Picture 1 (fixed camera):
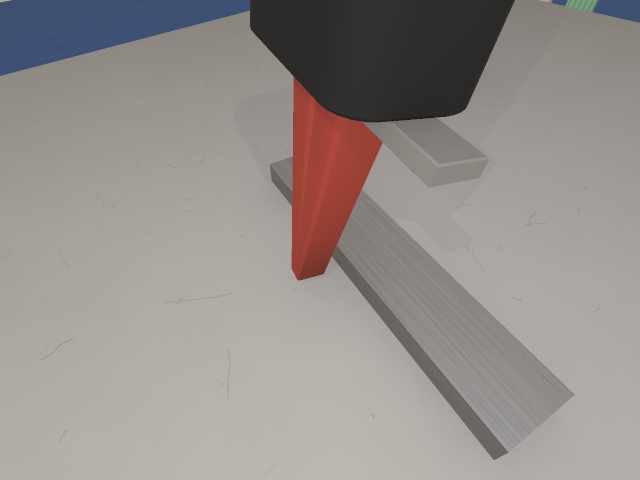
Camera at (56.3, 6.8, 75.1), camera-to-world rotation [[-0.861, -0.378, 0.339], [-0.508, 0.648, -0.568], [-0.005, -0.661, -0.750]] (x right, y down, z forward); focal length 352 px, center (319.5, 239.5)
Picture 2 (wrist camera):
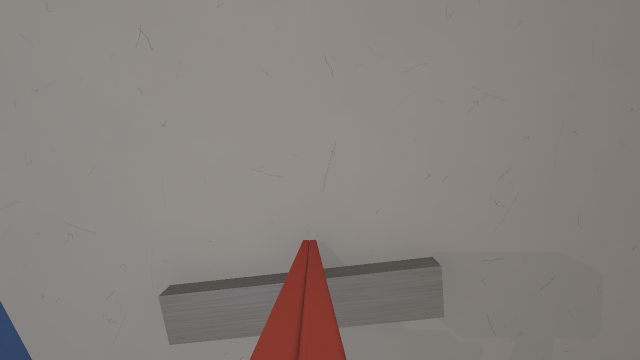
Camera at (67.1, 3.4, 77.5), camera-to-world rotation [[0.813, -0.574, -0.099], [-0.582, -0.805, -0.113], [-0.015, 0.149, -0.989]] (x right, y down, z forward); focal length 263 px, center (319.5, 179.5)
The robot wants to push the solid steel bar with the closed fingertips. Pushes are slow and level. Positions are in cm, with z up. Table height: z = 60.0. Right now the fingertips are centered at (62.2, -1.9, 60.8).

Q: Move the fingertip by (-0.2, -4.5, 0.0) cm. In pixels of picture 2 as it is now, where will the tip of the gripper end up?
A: (345, 301)

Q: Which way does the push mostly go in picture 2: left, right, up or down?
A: down

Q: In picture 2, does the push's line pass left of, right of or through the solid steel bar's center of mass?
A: Right of it

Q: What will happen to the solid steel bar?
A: It slides, and turns clockwise by about 20° (seen from above).

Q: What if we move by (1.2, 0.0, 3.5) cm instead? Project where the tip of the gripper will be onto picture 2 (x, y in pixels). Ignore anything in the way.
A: (325, 262)

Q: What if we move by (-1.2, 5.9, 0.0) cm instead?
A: (241, 187)

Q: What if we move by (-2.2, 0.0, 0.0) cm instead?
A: (283, 265)

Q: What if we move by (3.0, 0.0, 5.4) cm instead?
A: (357, 260)
